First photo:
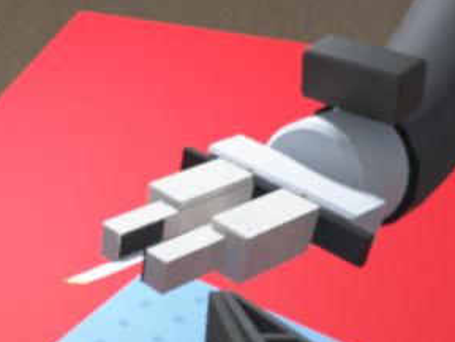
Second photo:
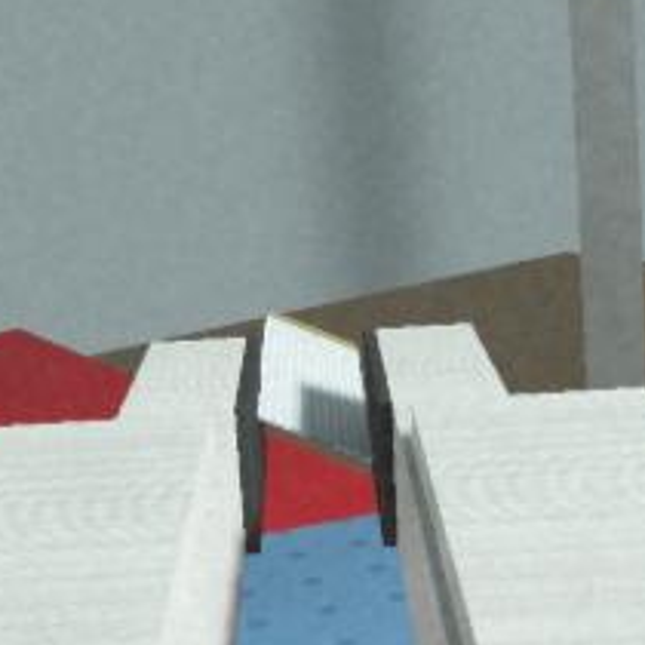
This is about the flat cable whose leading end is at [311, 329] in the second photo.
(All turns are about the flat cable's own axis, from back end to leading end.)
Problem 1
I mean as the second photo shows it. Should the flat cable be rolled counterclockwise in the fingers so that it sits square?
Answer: Yes
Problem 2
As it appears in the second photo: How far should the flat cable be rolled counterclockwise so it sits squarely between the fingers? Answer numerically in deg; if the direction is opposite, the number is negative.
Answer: 26.1
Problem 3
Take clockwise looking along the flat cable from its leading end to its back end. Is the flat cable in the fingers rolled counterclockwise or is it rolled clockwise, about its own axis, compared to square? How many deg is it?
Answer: Counterclockwise, 26.1°
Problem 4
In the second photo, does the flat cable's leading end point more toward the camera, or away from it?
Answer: Away
